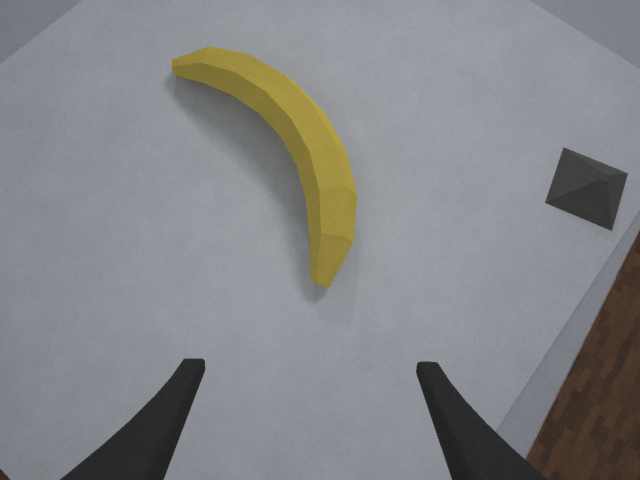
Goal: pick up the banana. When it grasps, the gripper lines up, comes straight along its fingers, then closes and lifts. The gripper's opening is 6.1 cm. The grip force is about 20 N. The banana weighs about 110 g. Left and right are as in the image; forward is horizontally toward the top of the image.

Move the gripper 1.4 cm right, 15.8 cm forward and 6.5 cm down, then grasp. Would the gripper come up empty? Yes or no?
Yes
